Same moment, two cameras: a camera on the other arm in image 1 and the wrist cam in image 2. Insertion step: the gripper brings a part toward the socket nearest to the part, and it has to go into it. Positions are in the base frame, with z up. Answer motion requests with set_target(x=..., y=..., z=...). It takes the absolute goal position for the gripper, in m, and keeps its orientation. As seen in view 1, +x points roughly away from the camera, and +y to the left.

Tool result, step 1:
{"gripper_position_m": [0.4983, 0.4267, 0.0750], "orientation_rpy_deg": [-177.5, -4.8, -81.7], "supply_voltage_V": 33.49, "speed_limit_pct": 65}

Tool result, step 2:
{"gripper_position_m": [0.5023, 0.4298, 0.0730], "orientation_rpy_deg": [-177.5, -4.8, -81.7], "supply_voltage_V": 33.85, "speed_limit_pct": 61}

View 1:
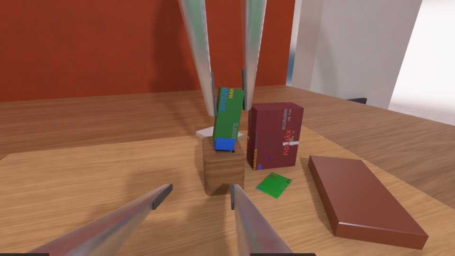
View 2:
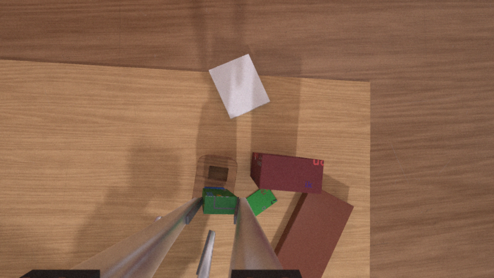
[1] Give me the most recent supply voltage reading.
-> 33.85 V
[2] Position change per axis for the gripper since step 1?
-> [0.0040, 0.0031, -0.0020]
